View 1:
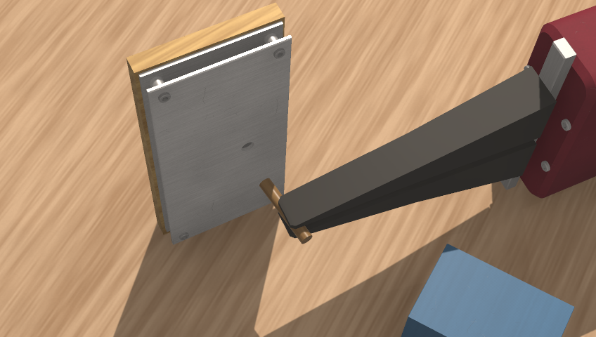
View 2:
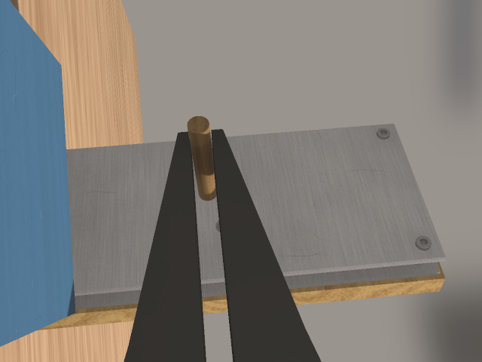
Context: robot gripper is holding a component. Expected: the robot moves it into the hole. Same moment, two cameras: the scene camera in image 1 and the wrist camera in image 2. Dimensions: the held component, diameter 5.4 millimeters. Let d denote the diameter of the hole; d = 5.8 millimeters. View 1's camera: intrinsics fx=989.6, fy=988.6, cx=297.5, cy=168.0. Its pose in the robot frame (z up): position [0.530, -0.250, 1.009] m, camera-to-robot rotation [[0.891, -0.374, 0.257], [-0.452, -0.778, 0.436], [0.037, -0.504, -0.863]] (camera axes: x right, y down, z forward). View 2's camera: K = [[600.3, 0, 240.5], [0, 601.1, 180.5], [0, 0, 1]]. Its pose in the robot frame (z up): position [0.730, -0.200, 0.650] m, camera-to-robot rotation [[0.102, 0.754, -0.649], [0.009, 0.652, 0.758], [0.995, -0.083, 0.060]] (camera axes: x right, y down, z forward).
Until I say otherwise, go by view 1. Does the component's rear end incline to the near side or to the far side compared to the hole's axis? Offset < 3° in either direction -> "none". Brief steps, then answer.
If it were straight, the component would be seen about 64° from end-on
It's seen about 68° from end-on
Its rear end leans 68 - 64 = 4° to the far side, so its tip points to the near side
Answer: far side
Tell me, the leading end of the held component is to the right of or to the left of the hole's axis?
left
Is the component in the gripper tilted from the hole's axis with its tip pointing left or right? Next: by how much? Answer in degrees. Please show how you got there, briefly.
Tip at (264, 182)
30 mm back along its center line: (305, 237)
If it were straight, that would be at (297, 240)
The difference has a component of 8.8 px right
At about 2.47 px/mm, that's 8.8 / 2.47 = 3.6 mm
Its rear end leans asin(3.6 / 30) = 7° that way, so its tip points left
Answer: 7° left
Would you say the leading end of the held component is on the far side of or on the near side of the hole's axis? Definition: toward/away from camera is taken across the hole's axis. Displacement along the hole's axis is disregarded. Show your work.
View 1: tip at (264, 182), hole at (247, 146)
View 2: tip at (207, 192), hole at (224, 225)
Let g be the gap along the axis, d the offset away from view 1's camera, and s the offset to the right in view 1
s ≈ -1.1 mm
In view 1 it looks 16.4 mm out along the axis: 0.88 g + 0.48 d = 16.4
In view 2 it looks -4.4 mm across the axis (right is positive): -0.96 d + 0.29 s = -4.4
Solving: g = 16.3 mm, d = 4.3 mm
Answer: far side
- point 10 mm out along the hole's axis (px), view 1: (258, 165)
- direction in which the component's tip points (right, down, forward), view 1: [-0.56, -0.74, 0.37]
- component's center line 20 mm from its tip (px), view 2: (202, 151)
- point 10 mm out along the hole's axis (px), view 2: (224, 205)
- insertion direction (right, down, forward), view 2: [0.01, 0.65, 0.76]
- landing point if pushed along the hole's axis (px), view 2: (210, 226)
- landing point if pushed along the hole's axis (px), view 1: (247, 152)
